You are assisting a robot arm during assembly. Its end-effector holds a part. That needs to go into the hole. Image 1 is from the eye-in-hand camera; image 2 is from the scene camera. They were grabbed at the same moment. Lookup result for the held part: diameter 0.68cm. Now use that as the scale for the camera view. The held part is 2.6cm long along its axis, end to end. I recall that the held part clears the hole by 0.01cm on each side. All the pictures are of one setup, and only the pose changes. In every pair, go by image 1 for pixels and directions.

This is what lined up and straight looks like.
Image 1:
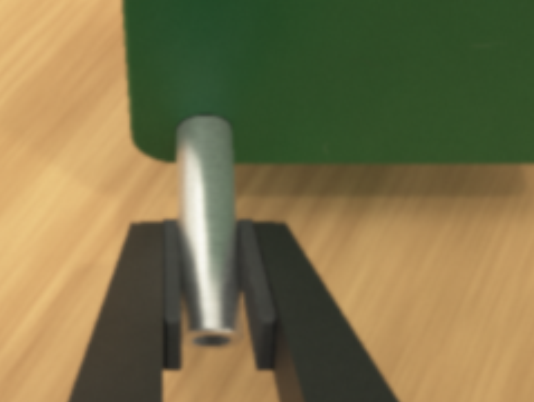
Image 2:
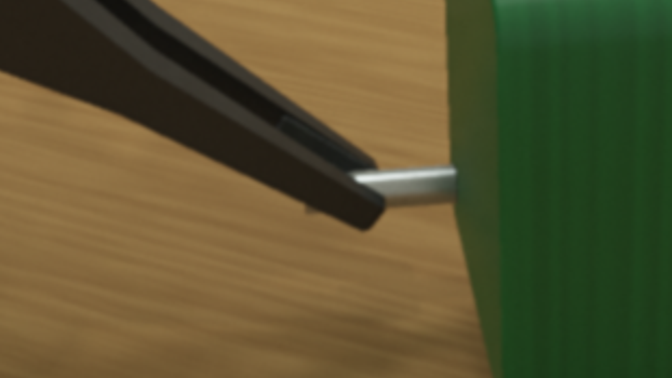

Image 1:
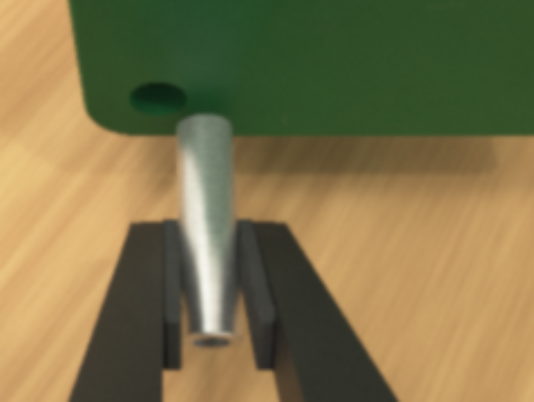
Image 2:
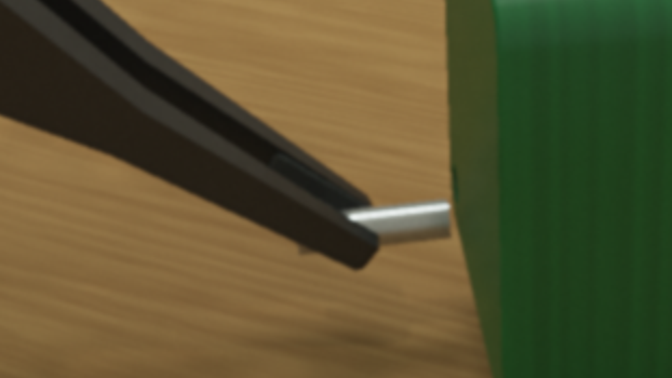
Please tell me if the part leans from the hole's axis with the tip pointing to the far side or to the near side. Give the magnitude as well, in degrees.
2° to the near side

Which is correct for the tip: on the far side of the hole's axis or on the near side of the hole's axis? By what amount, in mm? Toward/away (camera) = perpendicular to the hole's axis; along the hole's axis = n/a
4 mm to the far side

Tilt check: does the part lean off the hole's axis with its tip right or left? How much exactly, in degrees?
0°

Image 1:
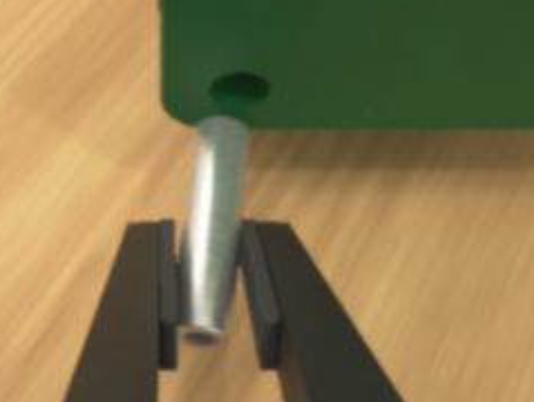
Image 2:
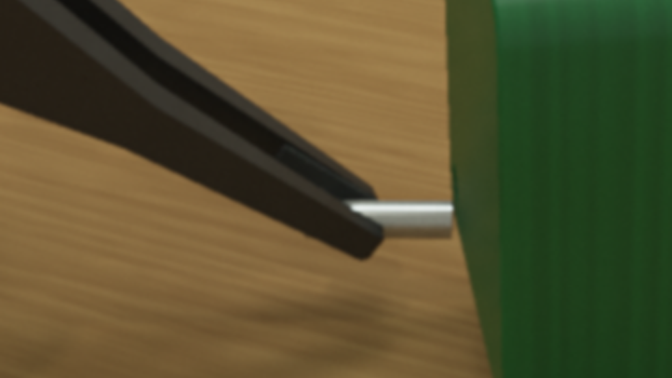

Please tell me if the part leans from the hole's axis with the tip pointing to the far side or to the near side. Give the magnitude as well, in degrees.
2° to the far side

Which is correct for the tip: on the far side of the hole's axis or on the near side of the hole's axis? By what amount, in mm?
8 mm to the far side

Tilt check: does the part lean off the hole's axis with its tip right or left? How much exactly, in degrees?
8° right

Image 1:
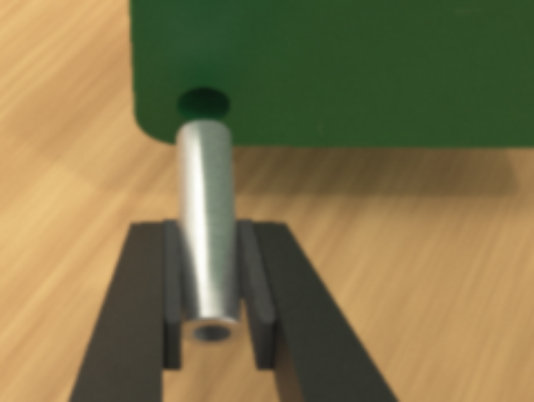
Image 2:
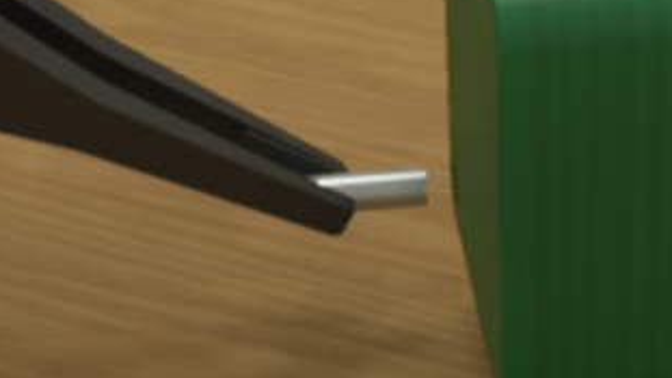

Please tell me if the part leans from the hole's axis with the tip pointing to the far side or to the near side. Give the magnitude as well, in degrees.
0°

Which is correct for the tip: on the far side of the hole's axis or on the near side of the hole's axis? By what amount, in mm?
0 mm

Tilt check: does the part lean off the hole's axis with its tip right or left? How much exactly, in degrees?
0°

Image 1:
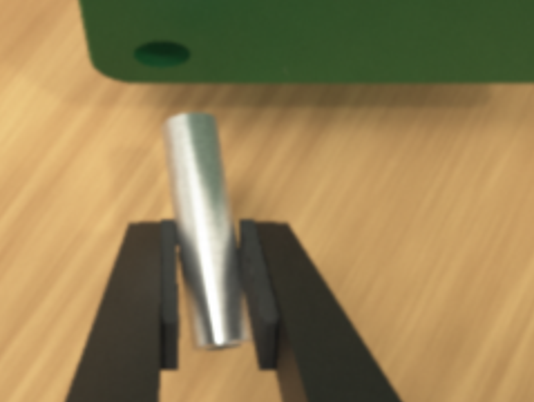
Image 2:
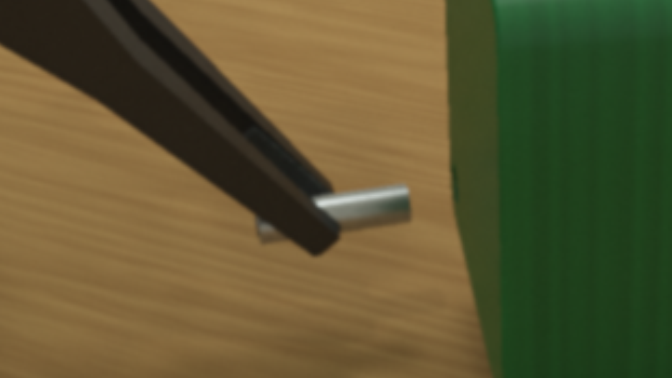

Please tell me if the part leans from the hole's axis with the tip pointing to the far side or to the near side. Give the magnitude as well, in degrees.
0°

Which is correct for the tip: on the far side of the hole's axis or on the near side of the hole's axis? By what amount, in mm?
1 mm to the far side

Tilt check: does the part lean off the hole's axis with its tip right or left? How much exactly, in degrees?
7° left

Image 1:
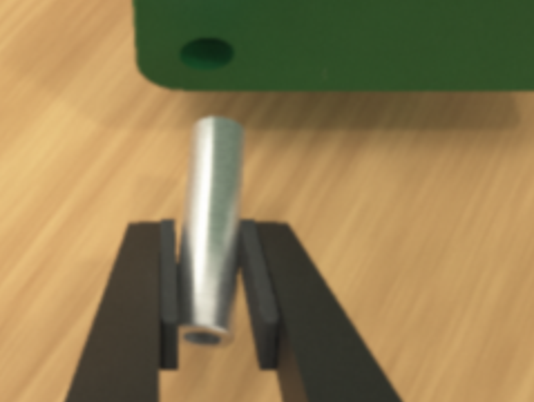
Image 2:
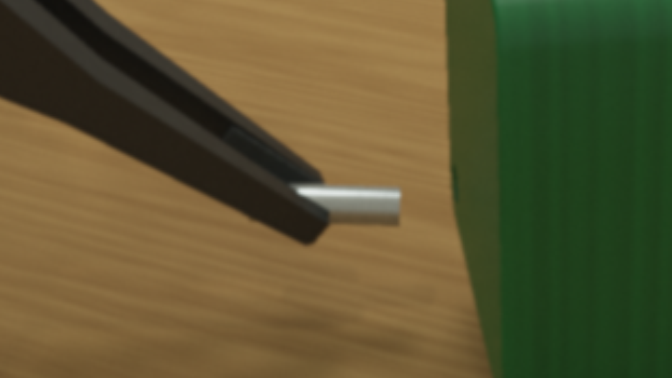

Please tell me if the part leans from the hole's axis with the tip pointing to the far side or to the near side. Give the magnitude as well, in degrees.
4° to the far side

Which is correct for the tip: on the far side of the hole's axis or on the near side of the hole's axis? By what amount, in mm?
3 mm to the far side

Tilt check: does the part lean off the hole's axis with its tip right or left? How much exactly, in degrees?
6° right
